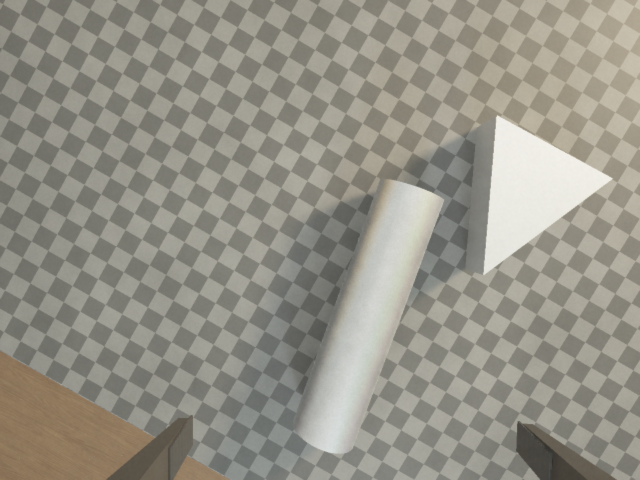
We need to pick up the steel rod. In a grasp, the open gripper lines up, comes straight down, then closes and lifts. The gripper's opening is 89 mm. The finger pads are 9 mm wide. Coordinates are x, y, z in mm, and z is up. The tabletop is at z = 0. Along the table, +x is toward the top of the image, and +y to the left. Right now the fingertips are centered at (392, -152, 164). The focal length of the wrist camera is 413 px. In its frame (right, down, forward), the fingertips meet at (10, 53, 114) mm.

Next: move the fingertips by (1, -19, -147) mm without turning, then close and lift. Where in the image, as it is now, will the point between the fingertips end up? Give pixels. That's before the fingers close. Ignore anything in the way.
(366, 311)

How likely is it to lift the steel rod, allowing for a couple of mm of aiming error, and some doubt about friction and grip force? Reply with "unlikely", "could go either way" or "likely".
could go either way
